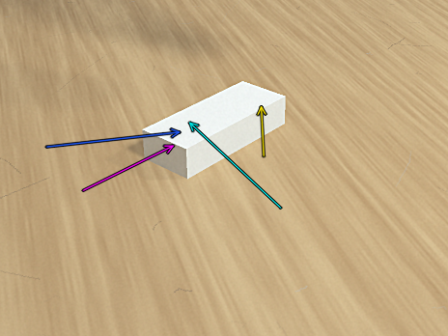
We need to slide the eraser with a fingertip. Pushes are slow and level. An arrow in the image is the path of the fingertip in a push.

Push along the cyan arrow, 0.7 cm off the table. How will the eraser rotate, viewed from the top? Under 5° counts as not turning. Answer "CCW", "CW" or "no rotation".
CW
